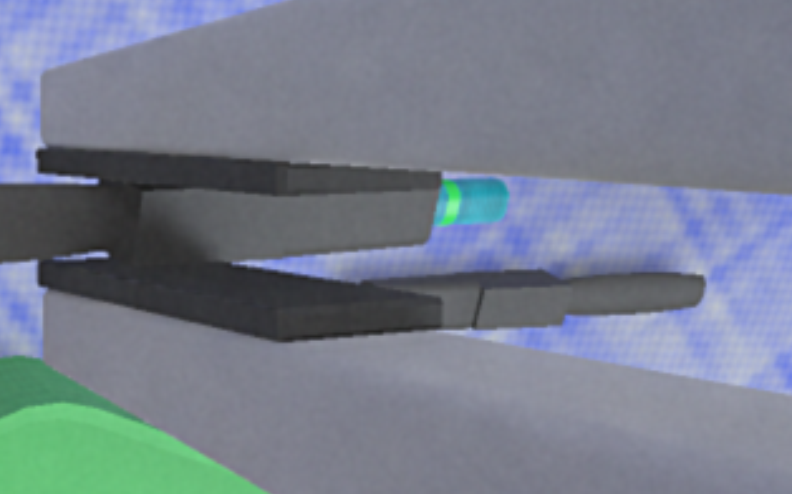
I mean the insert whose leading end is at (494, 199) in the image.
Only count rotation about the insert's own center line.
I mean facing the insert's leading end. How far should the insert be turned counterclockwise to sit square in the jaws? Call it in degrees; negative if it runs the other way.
-14

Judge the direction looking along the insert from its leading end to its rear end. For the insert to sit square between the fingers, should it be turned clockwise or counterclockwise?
Clockwise

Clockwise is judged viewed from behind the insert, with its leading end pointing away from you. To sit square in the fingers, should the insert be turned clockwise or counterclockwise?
Counterclockwise
